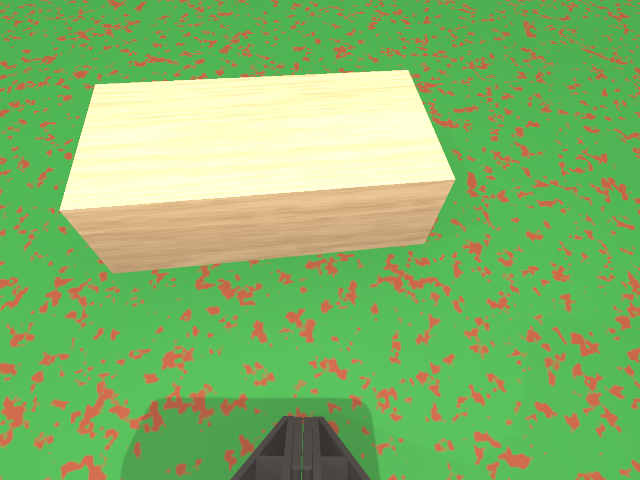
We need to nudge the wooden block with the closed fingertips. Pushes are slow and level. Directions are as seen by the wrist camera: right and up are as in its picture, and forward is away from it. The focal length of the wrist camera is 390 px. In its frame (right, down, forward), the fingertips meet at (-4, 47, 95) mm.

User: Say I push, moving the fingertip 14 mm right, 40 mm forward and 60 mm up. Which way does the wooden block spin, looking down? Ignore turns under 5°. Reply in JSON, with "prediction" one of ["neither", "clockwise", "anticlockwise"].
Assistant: {"prediction": "anticlockwise"}

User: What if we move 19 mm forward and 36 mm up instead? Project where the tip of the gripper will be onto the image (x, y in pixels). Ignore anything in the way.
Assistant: (305, 280)

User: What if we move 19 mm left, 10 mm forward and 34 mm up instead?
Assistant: (232, 289)
